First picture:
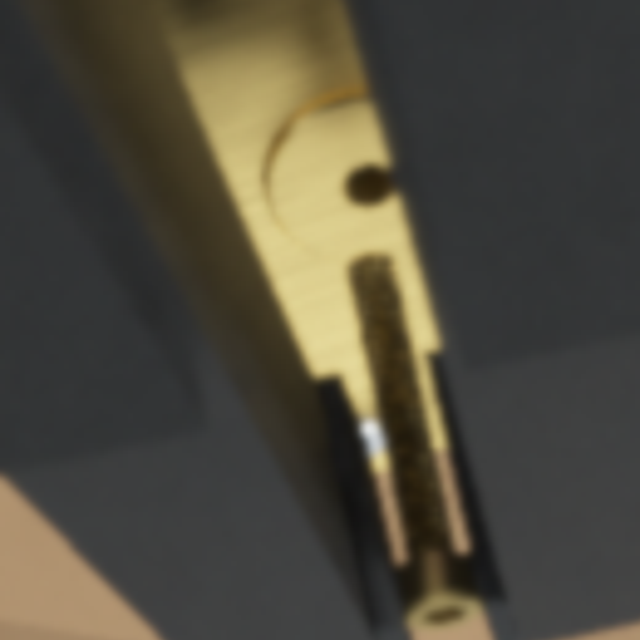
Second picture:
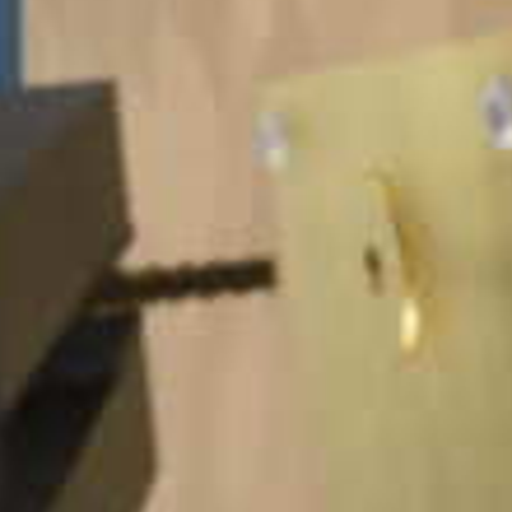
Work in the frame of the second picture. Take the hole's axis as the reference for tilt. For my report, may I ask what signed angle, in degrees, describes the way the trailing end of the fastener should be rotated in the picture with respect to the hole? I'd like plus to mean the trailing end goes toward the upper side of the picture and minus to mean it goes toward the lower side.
-5°
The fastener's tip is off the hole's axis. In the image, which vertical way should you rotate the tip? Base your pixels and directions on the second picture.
Up
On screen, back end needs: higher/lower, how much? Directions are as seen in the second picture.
Lower, 5°
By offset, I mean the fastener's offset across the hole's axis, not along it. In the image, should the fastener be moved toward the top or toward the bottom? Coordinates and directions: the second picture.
Bottom
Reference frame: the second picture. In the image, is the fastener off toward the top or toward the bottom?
Top
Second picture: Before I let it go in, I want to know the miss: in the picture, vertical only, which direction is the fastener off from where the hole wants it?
Up
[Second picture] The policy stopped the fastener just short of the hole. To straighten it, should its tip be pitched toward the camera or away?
Its tip should be pitched away from the camera.
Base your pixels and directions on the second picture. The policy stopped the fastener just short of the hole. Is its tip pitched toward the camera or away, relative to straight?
Its tip is pitched toward the camera.
